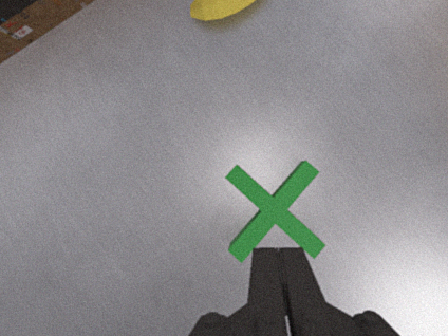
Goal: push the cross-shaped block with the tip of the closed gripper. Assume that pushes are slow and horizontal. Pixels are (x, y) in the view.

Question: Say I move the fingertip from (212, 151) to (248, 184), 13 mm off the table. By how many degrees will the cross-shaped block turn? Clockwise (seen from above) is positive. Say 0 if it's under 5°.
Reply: 0
